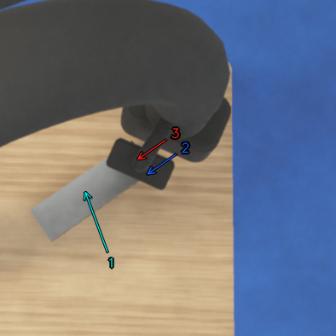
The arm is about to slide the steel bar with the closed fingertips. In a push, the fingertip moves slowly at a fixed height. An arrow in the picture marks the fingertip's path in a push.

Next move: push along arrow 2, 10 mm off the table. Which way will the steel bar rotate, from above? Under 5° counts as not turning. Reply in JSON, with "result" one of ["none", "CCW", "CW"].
{"result": "none"}
